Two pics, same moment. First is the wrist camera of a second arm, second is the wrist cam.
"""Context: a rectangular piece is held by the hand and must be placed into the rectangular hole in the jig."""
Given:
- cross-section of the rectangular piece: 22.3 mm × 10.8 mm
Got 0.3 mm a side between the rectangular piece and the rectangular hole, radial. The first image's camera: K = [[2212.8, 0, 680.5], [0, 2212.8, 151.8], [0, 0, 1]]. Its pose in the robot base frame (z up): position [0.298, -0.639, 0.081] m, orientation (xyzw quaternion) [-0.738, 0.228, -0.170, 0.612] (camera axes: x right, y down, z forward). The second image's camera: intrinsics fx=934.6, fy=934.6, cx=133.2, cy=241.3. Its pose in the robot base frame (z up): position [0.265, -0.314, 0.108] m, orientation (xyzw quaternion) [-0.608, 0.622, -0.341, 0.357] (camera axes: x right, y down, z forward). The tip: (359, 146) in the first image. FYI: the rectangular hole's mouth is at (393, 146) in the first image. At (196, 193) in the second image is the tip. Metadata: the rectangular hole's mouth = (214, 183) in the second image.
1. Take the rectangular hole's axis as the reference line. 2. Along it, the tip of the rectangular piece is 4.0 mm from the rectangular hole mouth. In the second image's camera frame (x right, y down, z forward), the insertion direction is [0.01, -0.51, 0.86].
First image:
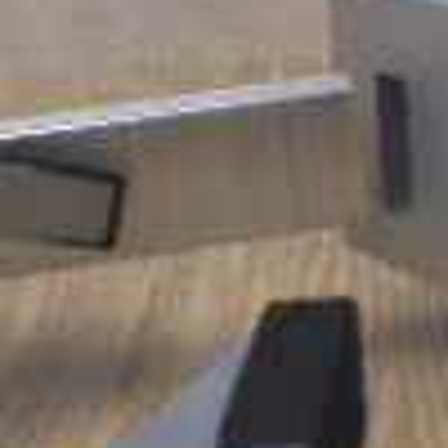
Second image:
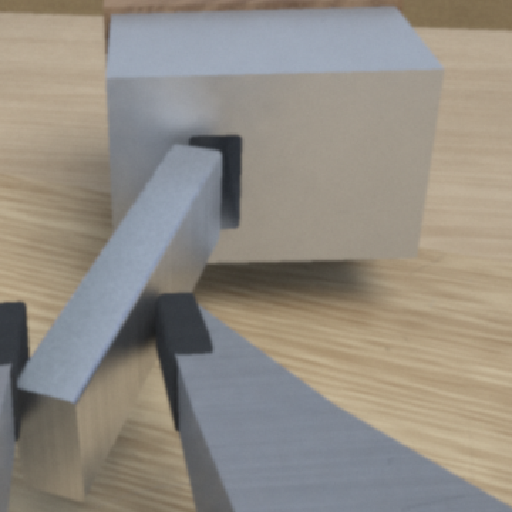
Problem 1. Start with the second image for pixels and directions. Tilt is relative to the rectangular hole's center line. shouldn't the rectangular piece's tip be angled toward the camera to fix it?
no
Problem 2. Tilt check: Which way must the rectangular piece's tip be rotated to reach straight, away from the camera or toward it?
The tip must be rotated 2.5° away from the camera.
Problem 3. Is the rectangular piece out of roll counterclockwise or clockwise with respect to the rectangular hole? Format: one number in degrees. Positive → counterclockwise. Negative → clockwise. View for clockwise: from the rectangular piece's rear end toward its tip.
-0.8
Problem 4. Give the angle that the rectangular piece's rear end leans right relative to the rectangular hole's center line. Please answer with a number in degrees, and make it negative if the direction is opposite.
-21.0
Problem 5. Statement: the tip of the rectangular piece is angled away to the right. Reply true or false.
true
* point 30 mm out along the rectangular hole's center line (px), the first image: (210, 171)
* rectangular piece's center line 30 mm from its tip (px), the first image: (165, 175)
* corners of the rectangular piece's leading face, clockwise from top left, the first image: (347, 71), (351, 83), (371, 223), (366, 206)
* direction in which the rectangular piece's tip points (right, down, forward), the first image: [0.97, -0.15, 0.18]
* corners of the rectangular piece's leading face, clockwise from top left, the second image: (171, 143), (222, 151), (219, 240), (172, 231)
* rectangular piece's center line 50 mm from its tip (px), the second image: (107, 345)
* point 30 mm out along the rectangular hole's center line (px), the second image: (225, 257)
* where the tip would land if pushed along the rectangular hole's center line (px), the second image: (195, 184)
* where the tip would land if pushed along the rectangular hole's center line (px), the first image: (382, 143)
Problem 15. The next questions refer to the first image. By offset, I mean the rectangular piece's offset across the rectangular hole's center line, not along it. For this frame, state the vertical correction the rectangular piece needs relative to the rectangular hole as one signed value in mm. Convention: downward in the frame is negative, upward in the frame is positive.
-0.7 mm
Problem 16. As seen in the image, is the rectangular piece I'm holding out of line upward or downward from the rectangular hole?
upward
